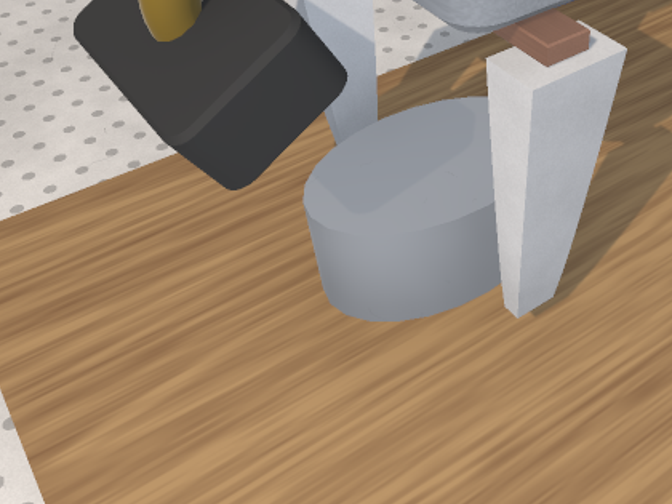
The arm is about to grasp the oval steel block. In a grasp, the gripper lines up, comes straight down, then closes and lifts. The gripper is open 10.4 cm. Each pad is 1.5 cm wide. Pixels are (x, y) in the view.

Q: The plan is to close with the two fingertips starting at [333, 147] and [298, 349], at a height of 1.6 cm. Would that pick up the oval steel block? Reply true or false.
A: false
